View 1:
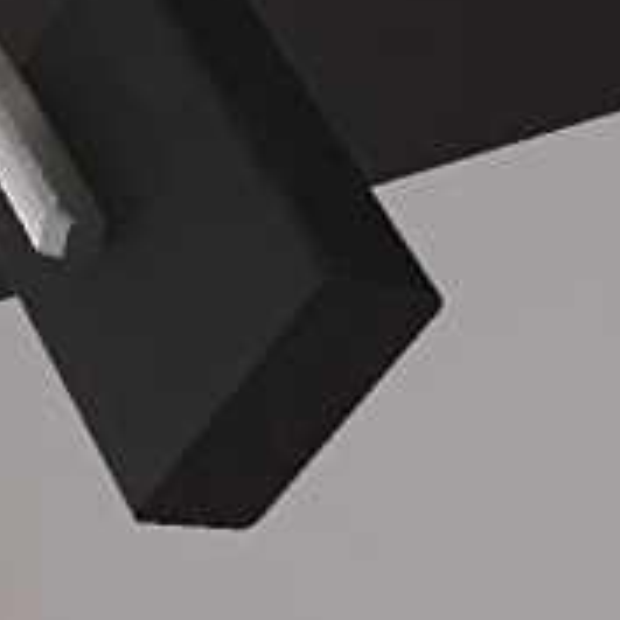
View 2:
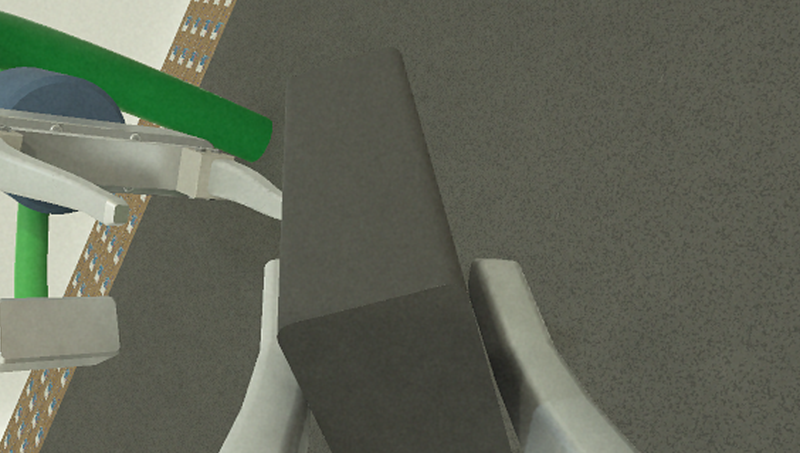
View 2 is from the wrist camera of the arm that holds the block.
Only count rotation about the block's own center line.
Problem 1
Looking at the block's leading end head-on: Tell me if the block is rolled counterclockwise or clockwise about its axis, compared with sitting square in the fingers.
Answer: Clockwise
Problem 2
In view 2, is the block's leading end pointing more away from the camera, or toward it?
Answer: Away
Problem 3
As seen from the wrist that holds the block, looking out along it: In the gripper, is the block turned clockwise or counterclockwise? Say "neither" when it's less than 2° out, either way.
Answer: Counterclockwise
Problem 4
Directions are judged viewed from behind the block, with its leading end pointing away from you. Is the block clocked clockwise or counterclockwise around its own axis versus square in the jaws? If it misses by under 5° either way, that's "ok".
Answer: Counterclockwise
